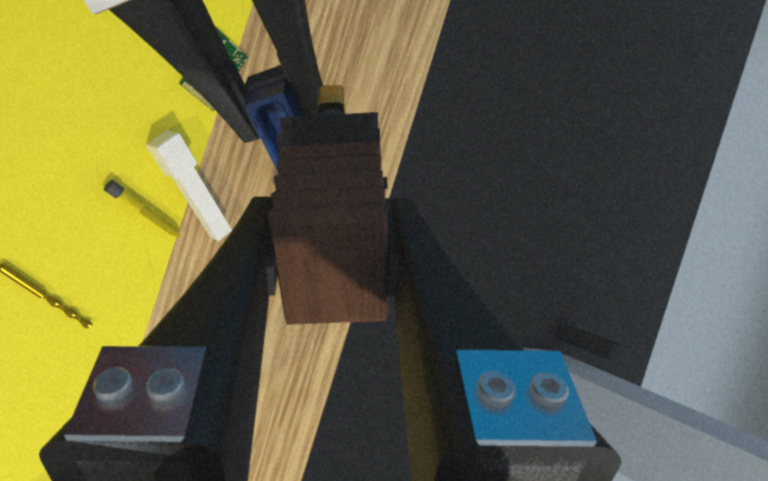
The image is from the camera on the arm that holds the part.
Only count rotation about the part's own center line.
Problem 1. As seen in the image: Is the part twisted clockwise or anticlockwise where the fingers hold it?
anticlockwise

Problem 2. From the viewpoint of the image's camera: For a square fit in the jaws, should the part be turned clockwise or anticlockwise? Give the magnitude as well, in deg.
4 degrees clockwise

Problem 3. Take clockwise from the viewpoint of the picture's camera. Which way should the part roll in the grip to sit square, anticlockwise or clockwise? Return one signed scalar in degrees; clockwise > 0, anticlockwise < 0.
+4
